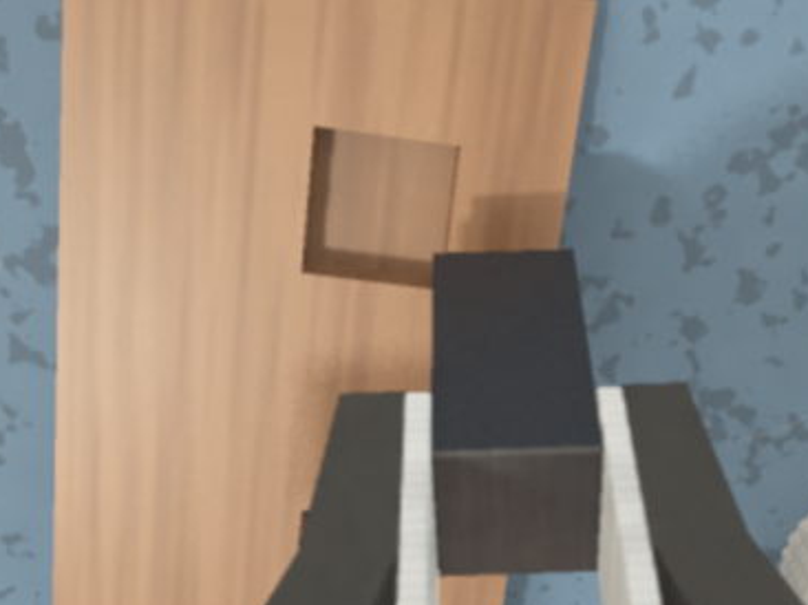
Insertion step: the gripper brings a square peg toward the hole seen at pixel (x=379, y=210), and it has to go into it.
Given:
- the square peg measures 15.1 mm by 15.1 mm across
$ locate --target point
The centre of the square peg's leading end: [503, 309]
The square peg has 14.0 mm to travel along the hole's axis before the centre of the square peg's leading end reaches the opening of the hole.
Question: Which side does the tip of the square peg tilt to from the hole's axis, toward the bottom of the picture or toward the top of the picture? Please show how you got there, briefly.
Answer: Tip at [503, 309]
30 mm back along its center line: [515, 484]
If it were straight, that would be at [531, 380]
The difference has a component of 109.3 px toward the bottom of the picture
At about 10.55 px/mm, that's 109.3 / 10.55 = 10.4 mm
Its rear end leans asin(10.4 / 30) = 20° that way, so its tip points toward the top of the picture
Answer: Up
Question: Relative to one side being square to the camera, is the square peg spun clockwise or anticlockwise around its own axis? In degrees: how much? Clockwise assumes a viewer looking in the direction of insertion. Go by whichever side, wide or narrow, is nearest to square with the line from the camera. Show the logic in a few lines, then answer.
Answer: Across its tip, its midline runs from [435, 311] to [571, 307]
Square to the camera, that would run from [435, 314] to [571, 304]
So it's rolled about 3° clockwise
Answer: 3° clockwise
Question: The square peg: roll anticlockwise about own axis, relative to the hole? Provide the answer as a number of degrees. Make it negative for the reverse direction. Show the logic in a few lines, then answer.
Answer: Across its tip, its midline runs from [435, 311] to [571, 307]
Matched to the hole, that would run from [436, 301] to [570, 317]
So it's rolled about 10° anticlockwise
Answer: 10
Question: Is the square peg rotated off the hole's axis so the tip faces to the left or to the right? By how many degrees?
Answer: 2° right
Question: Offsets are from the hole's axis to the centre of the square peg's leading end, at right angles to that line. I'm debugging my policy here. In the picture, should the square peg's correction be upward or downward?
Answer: Upward
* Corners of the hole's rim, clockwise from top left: [313, 125], [460, 146], [442, 290], [300, 273]
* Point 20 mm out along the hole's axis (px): [377, 237]
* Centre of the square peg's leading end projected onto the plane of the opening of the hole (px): [494, 285]
